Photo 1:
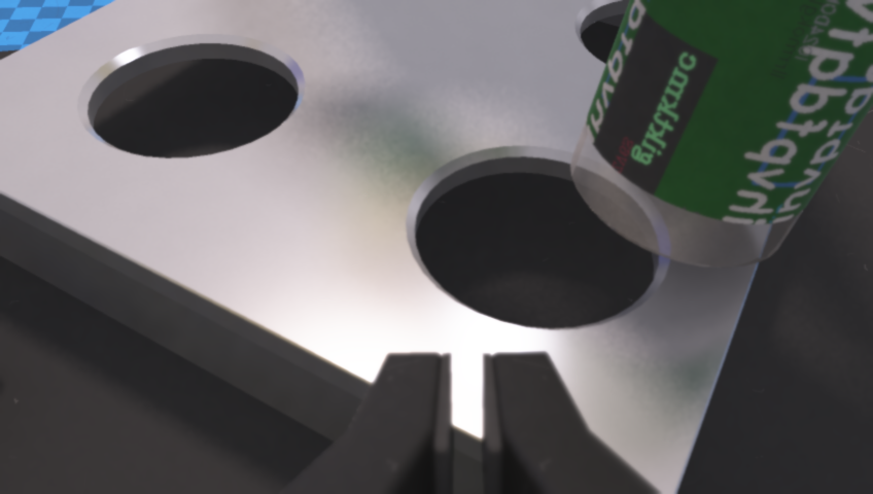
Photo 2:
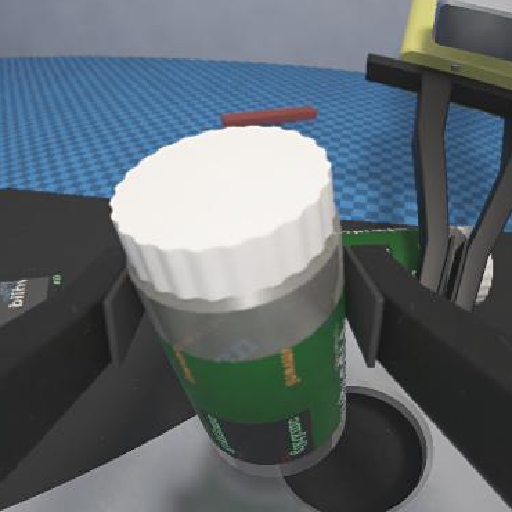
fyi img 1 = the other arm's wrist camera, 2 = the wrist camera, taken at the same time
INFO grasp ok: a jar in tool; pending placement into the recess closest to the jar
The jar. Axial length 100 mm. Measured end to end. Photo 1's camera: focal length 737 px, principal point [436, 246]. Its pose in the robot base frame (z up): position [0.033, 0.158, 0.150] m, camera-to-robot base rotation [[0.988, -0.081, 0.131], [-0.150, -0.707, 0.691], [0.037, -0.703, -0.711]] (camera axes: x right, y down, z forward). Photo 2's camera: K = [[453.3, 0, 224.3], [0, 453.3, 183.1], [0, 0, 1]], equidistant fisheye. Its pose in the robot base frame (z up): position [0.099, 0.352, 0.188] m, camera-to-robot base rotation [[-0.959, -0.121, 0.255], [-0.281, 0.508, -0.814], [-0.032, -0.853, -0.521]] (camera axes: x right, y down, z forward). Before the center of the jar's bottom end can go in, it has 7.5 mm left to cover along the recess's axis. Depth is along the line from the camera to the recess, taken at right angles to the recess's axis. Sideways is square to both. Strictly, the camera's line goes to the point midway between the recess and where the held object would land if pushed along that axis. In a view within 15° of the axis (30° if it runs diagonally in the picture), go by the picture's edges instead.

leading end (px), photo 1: [672, 199]
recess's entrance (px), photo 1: [537, 226]
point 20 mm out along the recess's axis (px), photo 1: [550, 157]
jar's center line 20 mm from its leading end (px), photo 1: [710, 123]
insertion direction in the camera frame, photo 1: [-0.04, 0.70, 0.71]
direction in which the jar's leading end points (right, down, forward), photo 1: [-0.19, 0.74, 0.64]
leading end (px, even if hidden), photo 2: [277, 417]
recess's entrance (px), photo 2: [354, 445]
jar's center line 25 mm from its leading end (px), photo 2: [267, 380]
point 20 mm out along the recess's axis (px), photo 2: [366, 419]
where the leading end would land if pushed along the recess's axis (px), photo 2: [275, 426]
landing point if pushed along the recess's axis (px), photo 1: [663, 223]
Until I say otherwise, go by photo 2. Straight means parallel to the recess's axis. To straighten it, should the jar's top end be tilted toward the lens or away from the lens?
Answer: Away from the lens, 4 degrees.
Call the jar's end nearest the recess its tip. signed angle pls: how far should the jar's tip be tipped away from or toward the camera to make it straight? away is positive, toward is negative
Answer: -4°
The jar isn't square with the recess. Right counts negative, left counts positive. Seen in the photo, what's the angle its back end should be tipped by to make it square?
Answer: -9°
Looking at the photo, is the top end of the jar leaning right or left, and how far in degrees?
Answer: Left, 9°
